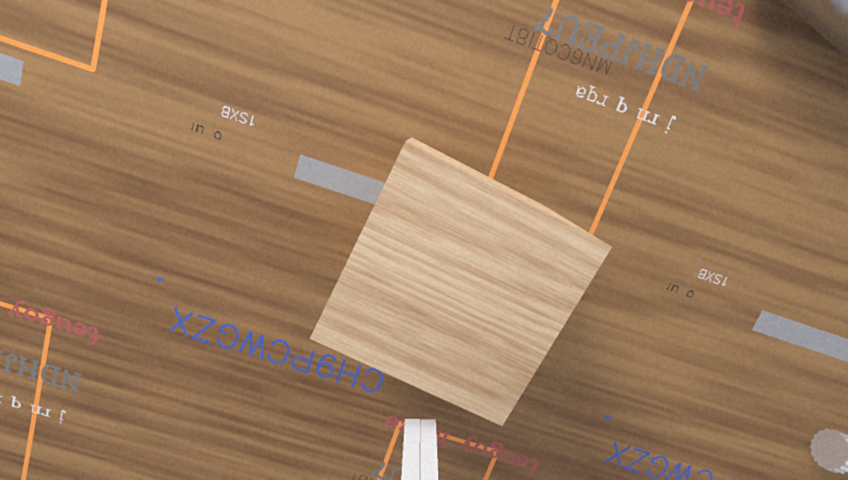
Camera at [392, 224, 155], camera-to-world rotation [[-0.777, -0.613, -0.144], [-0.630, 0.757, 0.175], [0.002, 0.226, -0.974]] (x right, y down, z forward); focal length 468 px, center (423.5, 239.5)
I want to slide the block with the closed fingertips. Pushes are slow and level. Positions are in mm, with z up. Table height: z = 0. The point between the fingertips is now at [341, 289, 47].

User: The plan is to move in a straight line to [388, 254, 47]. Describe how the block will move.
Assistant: It slides, and turns clockwise by about 40° (seen from above).

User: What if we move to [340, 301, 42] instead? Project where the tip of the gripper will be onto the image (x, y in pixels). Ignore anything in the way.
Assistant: [394, 472]
